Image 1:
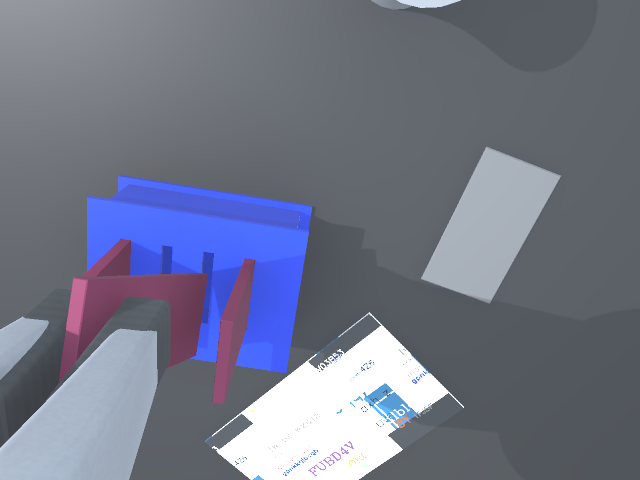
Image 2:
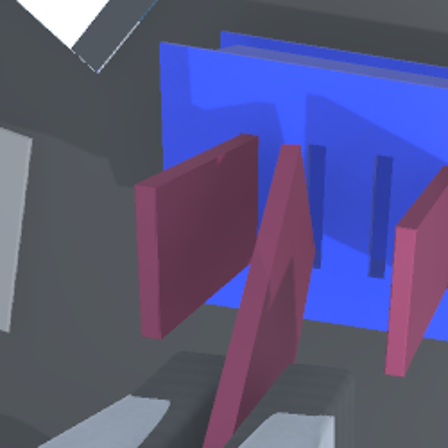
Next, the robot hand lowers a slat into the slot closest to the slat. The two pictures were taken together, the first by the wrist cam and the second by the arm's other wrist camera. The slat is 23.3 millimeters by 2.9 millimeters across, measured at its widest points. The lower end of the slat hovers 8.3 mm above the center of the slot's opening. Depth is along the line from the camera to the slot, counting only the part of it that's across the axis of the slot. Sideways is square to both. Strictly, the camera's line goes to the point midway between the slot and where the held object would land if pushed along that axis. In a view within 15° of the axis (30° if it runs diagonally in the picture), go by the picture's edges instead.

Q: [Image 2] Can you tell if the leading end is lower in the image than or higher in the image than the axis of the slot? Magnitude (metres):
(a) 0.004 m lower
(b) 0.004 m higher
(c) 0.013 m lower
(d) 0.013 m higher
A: b
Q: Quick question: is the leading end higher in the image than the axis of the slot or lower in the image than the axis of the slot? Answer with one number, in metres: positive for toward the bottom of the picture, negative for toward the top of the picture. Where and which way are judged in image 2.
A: -0.004
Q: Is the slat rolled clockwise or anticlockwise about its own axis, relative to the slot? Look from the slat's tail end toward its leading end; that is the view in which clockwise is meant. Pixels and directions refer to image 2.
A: anticlockwise
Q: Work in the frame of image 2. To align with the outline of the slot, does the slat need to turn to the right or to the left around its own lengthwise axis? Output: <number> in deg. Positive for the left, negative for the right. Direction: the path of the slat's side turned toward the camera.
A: -3
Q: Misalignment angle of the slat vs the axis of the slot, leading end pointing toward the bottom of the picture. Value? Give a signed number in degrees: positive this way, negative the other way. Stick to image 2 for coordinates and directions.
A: -23
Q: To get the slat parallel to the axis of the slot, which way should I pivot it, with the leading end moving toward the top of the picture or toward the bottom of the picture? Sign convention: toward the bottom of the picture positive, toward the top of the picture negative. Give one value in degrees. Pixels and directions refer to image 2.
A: 23
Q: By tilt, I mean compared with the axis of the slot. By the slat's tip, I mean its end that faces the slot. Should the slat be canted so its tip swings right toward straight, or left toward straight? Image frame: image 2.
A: Right
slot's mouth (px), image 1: (205, 288)
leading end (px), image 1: (197, 314)
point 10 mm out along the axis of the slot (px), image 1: (197, 304)
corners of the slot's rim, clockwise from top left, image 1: (203, 251), (214, 253), (207, 323), (197, 322)
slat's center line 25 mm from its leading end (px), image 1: (158, 323)
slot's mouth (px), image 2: (314, 208)
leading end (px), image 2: (299, 199)
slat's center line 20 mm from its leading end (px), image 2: (282, 281)
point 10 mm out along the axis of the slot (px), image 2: (295, 224)
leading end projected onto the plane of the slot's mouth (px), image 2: (315, 187)
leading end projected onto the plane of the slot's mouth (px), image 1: (204, 300)
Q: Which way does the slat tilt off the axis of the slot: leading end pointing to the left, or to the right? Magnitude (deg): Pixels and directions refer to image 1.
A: 17° right
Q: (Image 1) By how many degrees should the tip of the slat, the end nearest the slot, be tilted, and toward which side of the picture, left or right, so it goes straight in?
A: 17° to the left
